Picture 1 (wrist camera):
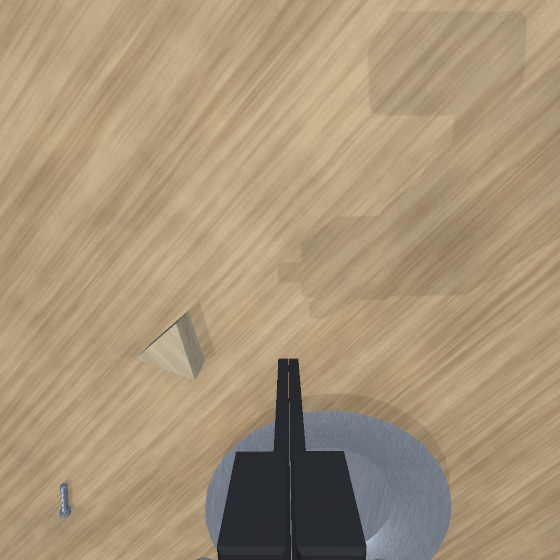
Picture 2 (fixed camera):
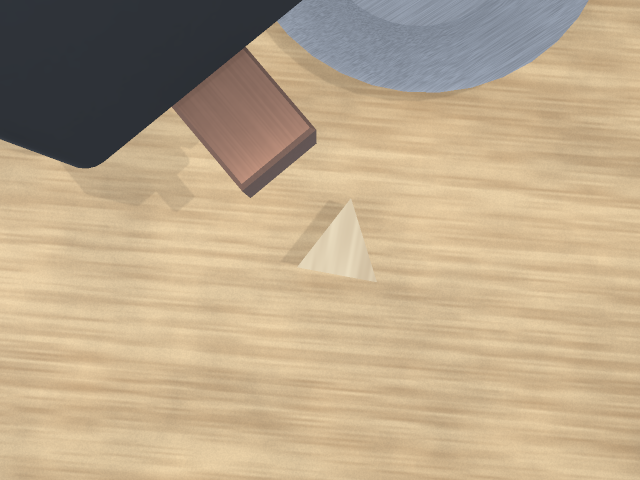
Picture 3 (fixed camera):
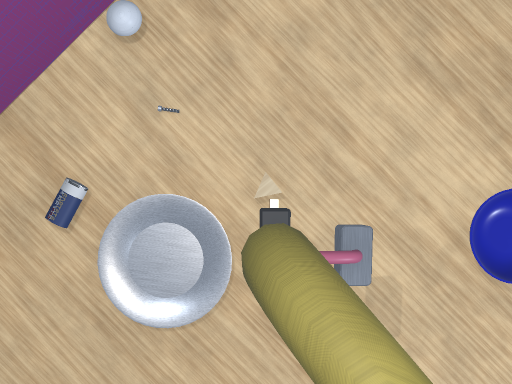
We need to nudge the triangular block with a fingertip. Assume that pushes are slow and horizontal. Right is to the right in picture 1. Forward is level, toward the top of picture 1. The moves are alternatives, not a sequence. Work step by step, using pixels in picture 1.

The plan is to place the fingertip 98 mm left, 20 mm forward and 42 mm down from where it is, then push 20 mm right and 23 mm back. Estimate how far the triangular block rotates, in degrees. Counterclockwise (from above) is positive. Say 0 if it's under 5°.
Center of mass: (175, 346)
Path: (136, 303) to (170, 337)
The line of the push goes through the center of mass.
That leaves almost no lever to turn it.
Answer: 0

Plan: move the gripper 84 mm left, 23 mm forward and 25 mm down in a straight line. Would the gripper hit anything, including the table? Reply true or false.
Path of the gripper's tip: (288, 367) to (146, 308)
Height above the table: 51 mm to 25 mm
Nothing is in the way.
Answer: false

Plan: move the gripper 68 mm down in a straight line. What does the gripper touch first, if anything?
Path of the gripper's tip: (288, 367) to (287, 319)
Height above the table: 51 mm to -17 mm
After 51 mm, a finger hits the table at (289, 334).
Answer: The table
